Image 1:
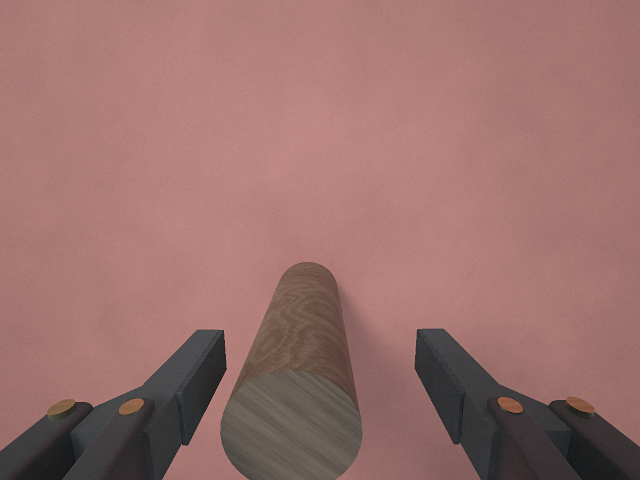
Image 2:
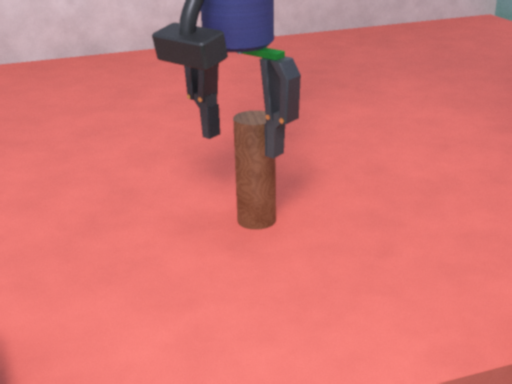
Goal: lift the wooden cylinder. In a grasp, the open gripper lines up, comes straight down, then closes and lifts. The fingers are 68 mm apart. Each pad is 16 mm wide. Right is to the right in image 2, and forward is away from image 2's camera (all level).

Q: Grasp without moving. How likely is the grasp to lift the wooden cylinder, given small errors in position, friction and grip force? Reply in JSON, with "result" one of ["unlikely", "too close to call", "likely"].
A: {"result": "likely"}
